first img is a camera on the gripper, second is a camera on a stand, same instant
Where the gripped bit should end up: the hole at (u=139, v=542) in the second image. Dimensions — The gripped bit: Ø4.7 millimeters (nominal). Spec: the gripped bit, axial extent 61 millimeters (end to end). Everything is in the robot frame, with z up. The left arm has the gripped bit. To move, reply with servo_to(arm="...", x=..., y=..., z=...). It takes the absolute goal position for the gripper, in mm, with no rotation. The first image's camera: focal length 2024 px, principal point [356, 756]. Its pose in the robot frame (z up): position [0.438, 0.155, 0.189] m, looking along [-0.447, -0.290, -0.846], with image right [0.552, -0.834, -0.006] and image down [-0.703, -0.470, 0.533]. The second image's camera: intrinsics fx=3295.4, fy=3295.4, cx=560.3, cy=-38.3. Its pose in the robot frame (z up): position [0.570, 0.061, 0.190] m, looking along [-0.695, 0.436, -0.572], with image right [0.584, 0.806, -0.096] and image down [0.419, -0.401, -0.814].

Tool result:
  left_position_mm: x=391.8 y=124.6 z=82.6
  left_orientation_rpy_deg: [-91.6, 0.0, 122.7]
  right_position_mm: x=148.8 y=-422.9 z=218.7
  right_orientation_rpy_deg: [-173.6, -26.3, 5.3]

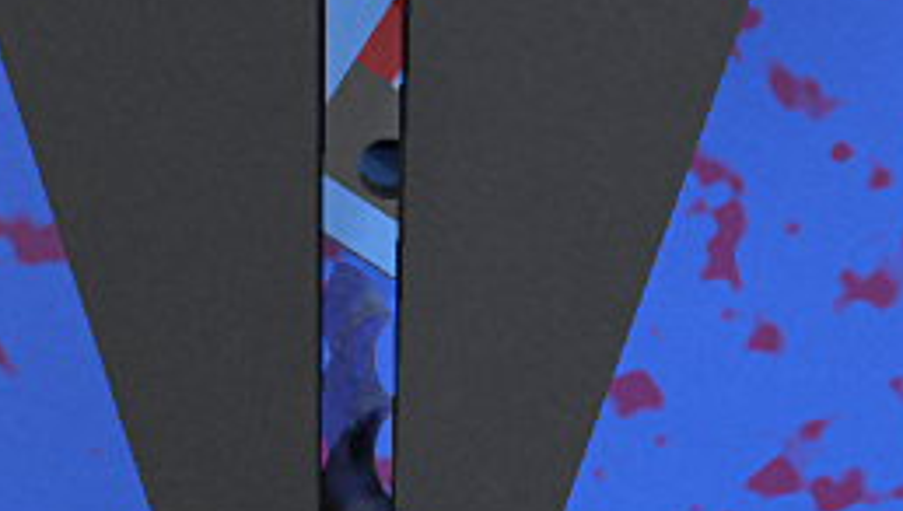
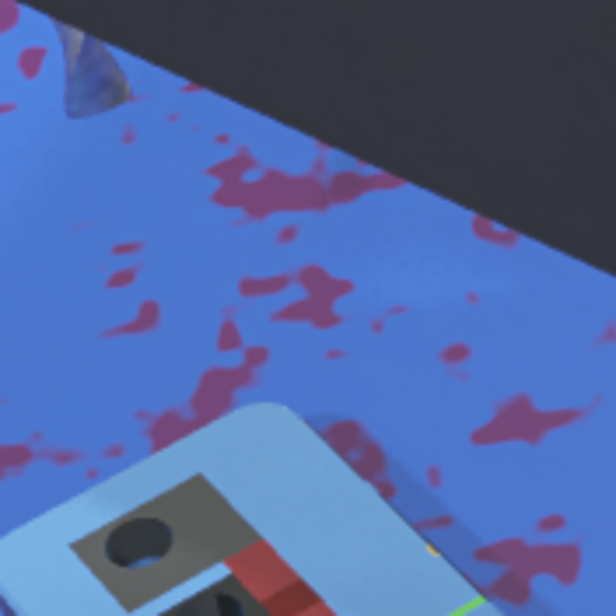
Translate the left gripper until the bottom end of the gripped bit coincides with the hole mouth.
servo_to(arm="left", x=390.2, y=120.7, z=42.3)
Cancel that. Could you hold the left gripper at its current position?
servo_to(arm="left", x=391.8, y=124.6, z=82.6)
